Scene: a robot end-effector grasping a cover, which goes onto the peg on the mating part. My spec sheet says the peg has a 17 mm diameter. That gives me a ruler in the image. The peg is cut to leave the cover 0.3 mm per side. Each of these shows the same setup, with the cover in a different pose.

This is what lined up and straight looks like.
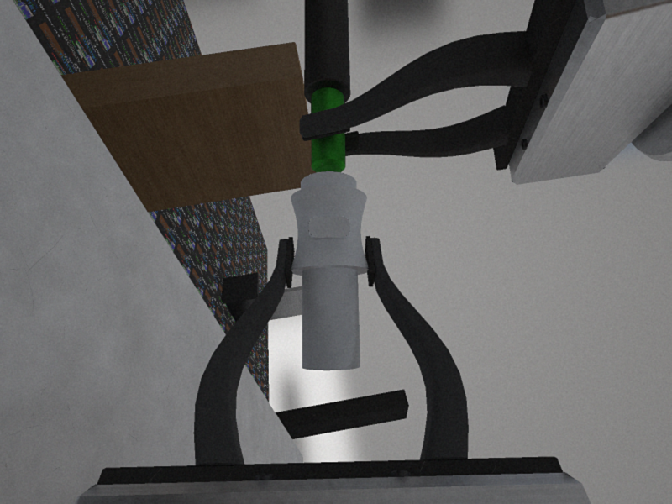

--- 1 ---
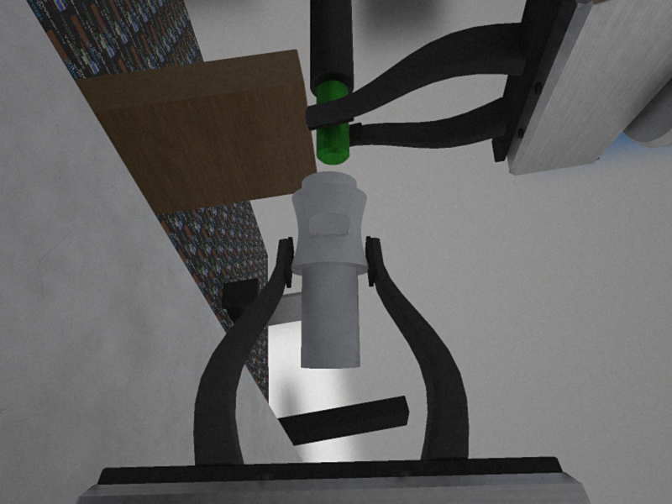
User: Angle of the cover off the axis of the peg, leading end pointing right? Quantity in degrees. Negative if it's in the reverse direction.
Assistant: 0.3
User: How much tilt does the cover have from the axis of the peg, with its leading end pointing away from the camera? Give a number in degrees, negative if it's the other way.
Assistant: 2.3
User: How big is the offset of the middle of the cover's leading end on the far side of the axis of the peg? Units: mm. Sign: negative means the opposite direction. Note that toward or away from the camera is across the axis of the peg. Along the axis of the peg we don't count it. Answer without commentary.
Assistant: -3.3

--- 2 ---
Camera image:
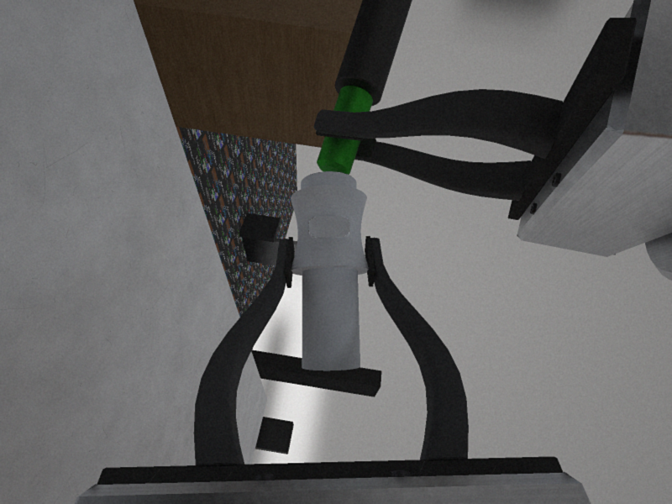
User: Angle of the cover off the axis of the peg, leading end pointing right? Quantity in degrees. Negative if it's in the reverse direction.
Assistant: -17.5
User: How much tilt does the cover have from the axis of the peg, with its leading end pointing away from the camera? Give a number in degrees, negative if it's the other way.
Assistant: 8.3
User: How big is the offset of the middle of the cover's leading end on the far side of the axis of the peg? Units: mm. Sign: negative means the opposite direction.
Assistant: 2.4

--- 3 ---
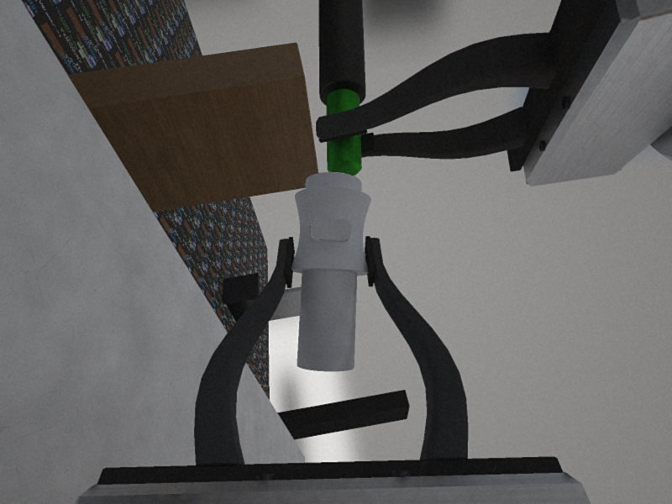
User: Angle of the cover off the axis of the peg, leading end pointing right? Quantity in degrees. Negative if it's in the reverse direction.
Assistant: 3.4
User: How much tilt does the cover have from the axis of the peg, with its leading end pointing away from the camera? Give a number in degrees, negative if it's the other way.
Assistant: -2.8
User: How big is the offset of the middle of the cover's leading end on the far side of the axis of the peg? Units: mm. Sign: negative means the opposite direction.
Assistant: -0.9

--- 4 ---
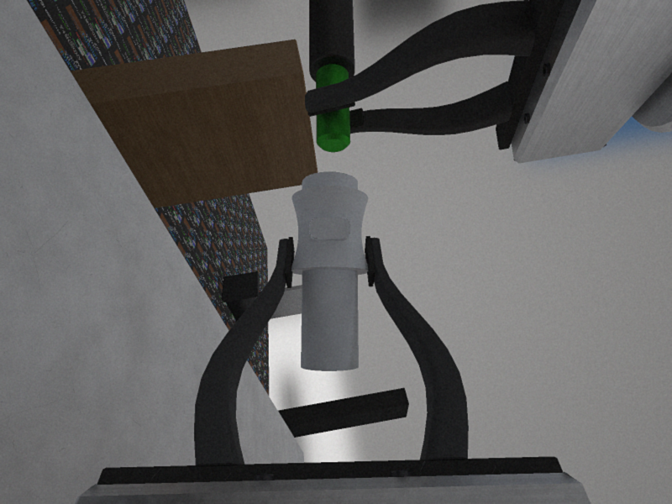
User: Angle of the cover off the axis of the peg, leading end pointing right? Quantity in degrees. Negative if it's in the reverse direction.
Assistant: 0.9
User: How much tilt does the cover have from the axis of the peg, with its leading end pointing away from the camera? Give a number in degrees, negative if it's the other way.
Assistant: -1.4
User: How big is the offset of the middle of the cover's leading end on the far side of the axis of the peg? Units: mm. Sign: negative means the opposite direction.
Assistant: -0.4

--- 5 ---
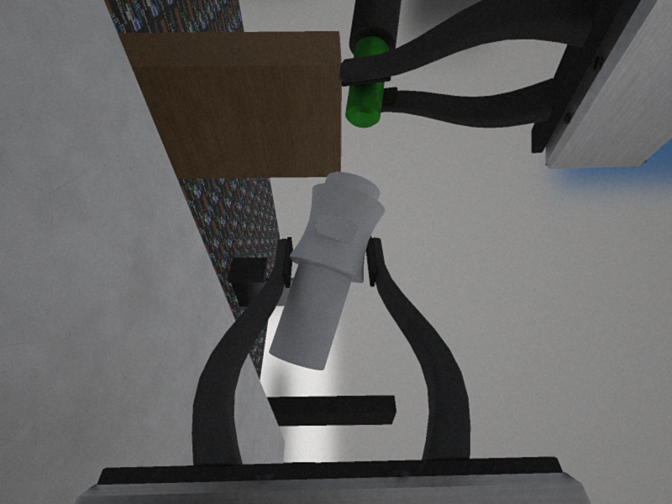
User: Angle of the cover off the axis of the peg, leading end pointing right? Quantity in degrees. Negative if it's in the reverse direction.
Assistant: 9.7
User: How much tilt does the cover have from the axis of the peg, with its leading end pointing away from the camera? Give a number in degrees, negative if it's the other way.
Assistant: -0.3
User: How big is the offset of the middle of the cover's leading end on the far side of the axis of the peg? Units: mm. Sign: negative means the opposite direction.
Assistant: 6.8

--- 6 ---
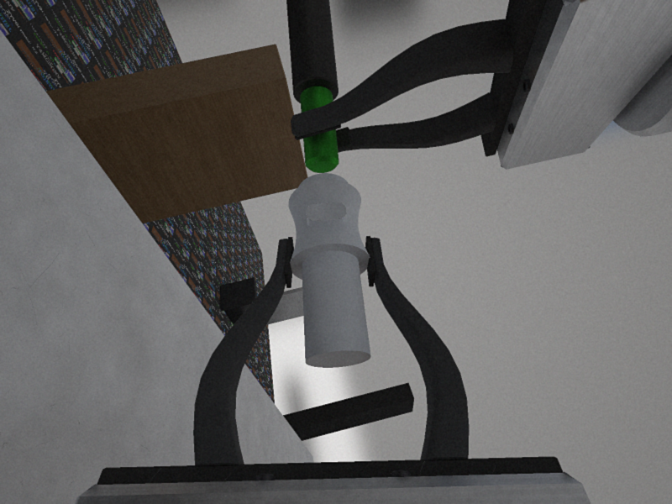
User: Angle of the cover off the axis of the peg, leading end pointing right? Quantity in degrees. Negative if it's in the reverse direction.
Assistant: 0.1
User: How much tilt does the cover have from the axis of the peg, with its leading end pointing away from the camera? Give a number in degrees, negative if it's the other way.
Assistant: 19.3
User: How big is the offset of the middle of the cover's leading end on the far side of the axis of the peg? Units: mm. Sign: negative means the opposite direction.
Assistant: 7.0
